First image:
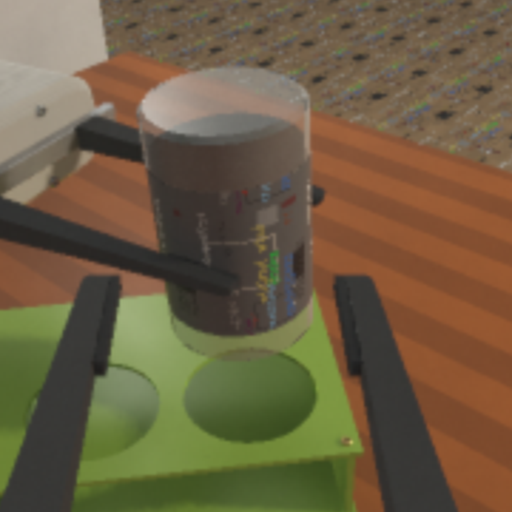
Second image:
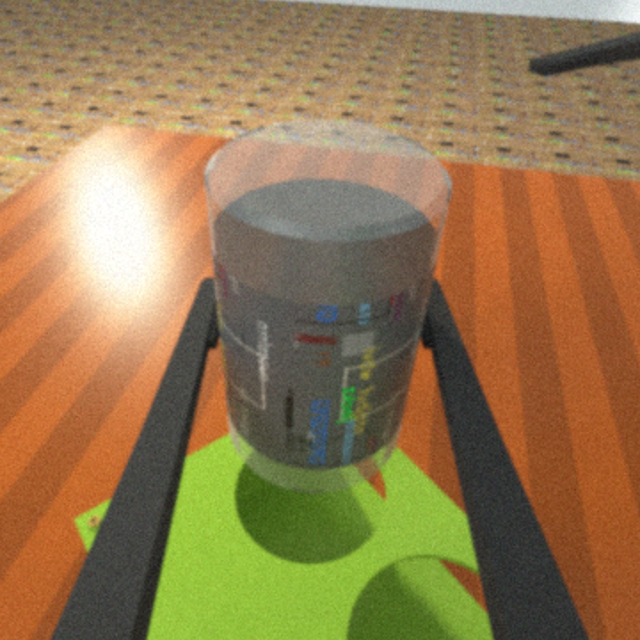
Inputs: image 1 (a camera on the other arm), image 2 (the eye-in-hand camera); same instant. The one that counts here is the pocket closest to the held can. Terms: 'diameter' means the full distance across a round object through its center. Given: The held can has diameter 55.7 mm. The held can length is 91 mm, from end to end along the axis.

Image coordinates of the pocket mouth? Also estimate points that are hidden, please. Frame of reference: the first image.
(249, 392)
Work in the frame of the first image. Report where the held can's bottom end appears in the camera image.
(242, 315)
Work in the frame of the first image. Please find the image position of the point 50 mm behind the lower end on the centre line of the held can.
(232, 207)
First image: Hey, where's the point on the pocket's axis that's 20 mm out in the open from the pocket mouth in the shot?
(247, 356)
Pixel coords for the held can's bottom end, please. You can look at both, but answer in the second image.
(314, 418)
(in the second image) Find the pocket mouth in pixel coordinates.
(310, 487)
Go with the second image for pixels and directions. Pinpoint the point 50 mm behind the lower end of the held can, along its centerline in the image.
(321, 302)
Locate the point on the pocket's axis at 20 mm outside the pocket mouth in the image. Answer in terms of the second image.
(311, 455)
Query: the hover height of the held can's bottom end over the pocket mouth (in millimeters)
41.8 mm
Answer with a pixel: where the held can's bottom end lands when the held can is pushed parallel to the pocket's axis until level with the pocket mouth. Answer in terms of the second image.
(313, 490)
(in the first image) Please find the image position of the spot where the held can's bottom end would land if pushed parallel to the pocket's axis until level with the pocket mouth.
(246, 392)
